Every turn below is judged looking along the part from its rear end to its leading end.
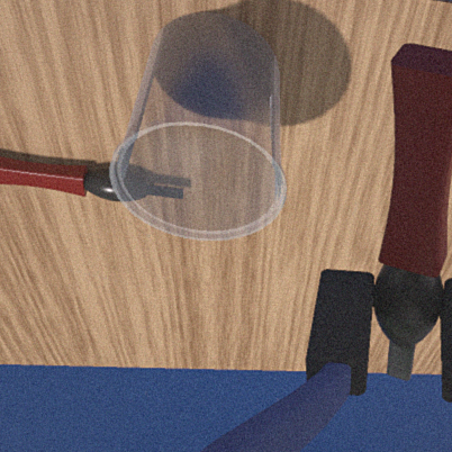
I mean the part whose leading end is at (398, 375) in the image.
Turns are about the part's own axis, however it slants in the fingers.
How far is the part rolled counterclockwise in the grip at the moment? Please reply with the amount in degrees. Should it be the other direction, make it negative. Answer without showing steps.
-16
